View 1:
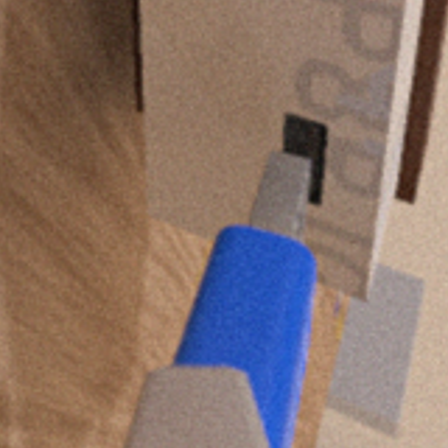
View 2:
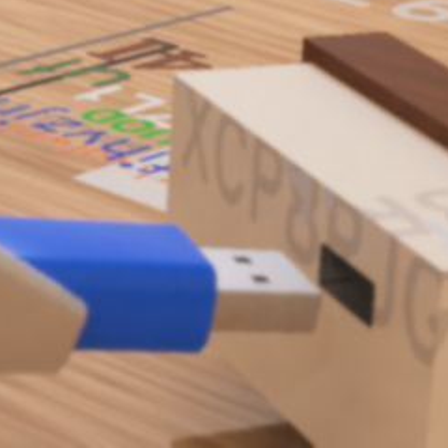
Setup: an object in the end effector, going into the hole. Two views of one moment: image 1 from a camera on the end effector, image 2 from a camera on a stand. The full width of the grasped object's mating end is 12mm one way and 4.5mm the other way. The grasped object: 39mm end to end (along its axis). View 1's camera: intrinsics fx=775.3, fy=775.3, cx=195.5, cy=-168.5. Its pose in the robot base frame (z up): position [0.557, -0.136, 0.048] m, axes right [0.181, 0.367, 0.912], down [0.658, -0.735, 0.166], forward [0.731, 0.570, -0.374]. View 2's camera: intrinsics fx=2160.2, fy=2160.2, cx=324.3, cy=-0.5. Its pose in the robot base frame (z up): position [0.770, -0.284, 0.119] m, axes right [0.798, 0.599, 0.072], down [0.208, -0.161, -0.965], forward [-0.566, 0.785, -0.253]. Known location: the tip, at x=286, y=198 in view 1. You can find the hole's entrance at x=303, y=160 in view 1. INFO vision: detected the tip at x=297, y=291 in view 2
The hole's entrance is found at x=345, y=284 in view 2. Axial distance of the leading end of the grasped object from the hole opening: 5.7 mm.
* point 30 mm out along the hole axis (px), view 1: x=196, y=423
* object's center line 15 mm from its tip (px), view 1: x=255, y=318
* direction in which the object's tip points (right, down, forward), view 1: [0.29, -0.31, 0.91]
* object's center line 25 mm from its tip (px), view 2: x=67, y=283
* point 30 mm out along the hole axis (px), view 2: x=77, y=318
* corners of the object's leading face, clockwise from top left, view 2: x=281, y=250, x=323, y=293, x=315, y=334, x=273, y=290
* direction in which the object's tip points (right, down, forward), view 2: [0.91, 0.09, 0.41]
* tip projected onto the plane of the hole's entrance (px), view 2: x=346, y=285
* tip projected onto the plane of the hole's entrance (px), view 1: x=302, y=160
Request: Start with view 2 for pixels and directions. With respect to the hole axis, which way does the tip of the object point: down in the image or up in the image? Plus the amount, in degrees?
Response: down, 8°
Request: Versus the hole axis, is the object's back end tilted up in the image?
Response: yes
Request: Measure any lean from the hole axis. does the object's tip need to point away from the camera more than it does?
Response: yes
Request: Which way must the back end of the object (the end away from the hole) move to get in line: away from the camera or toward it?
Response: Toward it
